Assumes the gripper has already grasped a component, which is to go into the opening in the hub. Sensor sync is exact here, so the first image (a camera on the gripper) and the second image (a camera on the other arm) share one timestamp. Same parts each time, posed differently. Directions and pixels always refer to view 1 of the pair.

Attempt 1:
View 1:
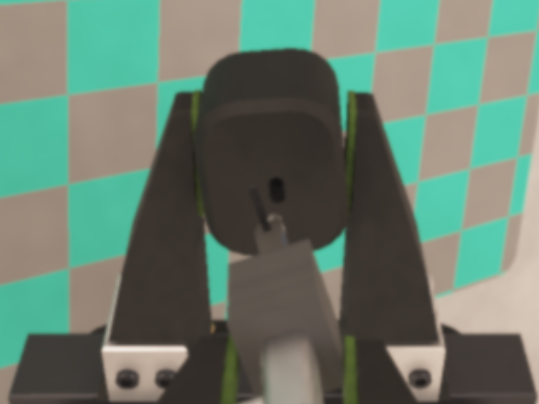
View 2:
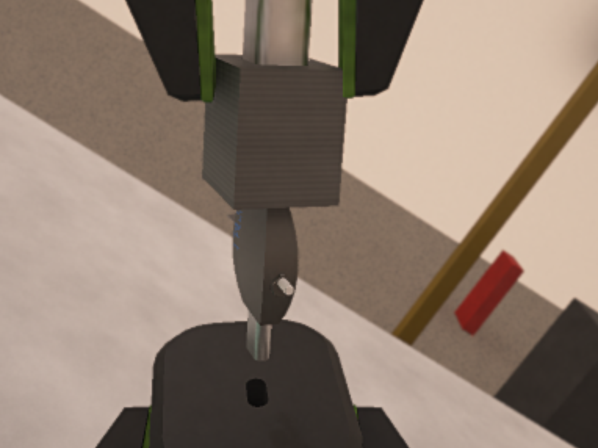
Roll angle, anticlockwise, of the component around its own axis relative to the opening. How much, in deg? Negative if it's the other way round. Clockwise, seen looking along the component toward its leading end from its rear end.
+12

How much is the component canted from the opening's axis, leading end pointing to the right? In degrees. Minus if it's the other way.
-3

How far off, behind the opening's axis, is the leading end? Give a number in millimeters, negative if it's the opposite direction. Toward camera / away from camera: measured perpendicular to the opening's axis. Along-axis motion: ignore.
+1.7
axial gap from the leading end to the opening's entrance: 7.3 mm

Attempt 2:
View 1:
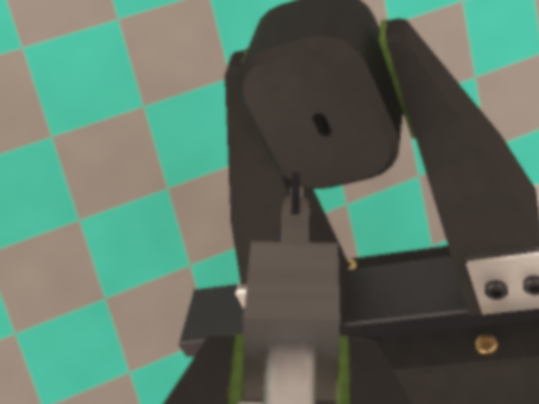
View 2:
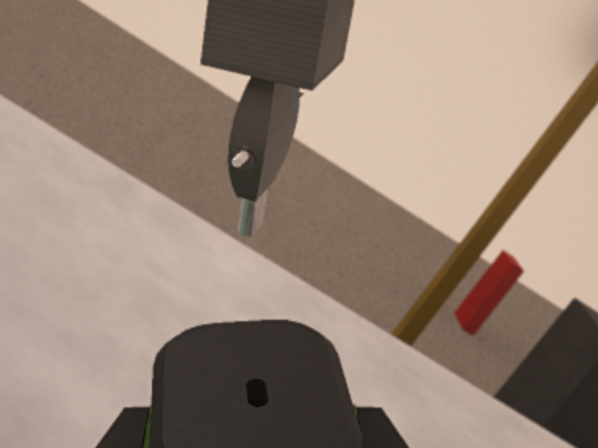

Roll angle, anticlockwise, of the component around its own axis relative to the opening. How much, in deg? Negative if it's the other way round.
-24

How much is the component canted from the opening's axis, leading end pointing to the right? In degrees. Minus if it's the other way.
-7

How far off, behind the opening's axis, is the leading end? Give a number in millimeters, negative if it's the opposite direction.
-1.3
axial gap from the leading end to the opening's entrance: 22.3 mm

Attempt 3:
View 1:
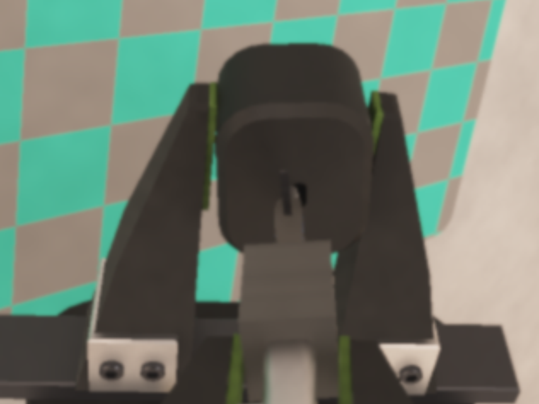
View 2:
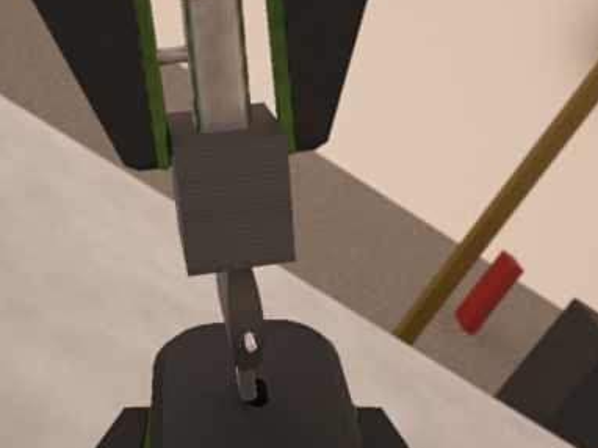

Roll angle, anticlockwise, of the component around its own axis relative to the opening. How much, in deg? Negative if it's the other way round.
+5

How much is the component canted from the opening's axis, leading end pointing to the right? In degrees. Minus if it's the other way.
+3

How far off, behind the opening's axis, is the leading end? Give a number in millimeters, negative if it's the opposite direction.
-0.1
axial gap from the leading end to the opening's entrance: 0.4 mm

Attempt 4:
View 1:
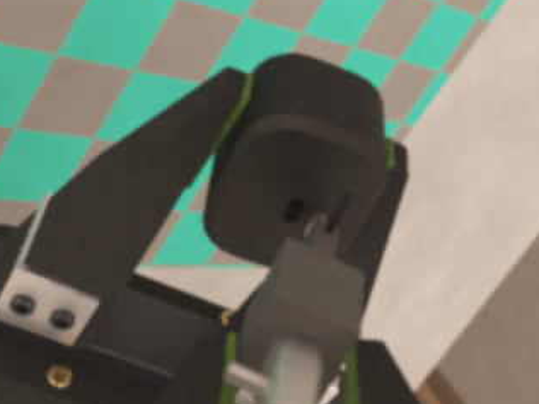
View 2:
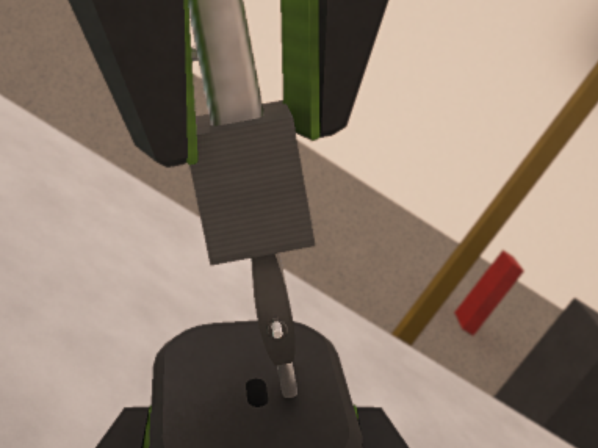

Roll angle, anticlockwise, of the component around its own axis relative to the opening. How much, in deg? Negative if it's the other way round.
-2

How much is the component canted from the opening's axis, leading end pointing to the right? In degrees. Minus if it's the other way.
+4

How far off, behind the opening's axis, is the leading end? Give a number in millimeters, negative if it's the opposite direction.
+2.0
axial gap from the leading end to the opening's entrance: 0.7 mm
